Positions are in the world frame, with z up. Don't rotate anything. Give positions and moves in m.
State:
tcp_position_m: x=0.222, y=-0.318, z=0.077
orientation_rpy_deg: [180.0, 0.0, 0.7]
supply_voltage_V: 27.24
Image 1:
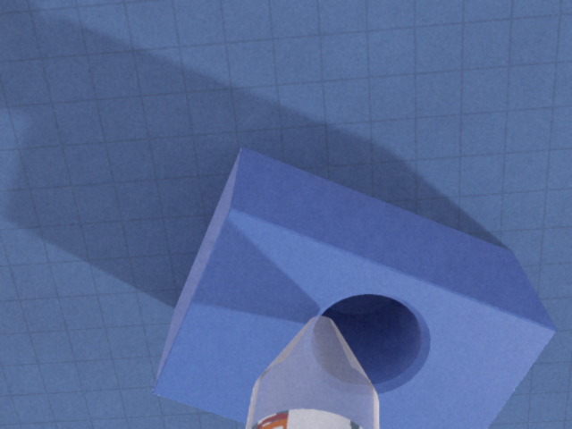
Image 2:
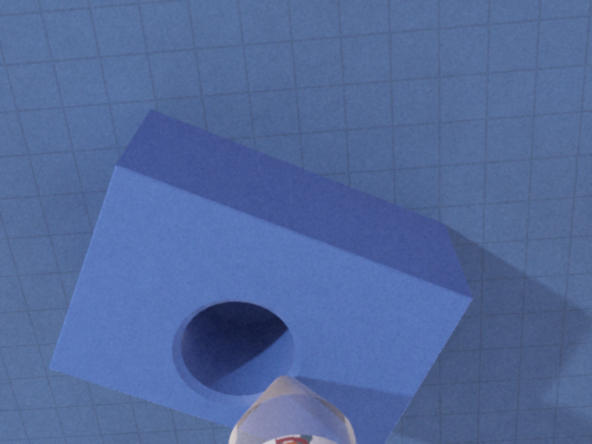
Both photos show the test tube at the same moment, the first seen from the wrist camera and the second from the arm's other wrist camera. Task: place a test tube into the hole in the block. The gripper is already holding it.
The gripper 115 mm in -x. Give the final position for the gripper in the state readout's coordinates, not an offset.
x=0.107, y=-0.318, z=0.077
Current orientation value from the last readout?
[180.0, 0.0, 0.7]
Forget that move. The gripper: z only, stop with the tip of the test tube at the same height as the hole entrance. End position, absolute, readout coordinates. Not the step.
x=0.222, y=-0.318, z=0.075
